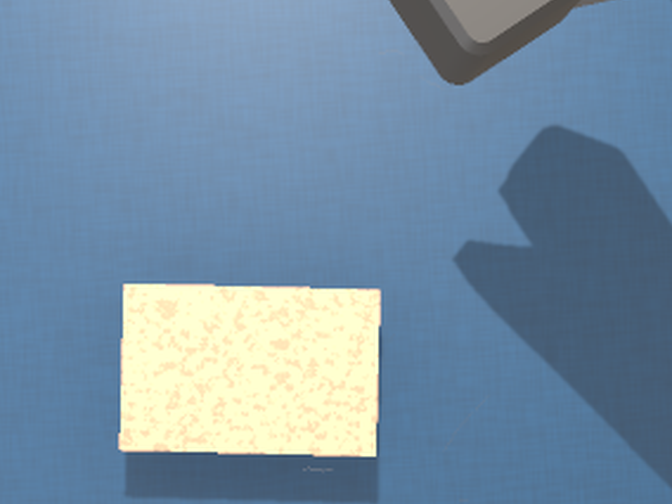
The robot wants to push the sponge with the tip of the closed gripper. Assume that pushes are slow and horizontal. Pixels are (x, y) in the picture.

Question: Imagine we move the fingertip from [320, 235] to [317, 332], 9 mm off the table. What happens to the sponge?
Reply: It slides, and turns clockwise by about 15° (seen from above).
